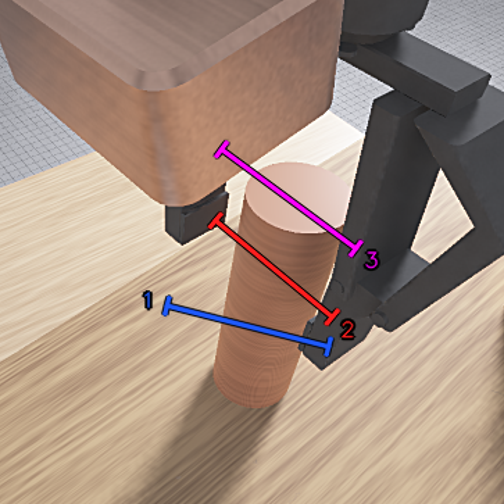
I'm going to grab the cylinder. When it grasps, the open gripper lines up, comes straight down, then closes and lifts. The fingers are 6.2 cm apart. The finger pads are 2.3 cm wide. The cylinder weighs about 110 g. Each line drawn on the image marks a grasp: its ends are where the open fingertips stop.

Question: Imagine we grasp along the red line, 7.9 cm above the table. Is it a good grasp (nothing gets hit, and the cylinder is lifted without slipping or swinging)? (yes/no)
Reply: yes
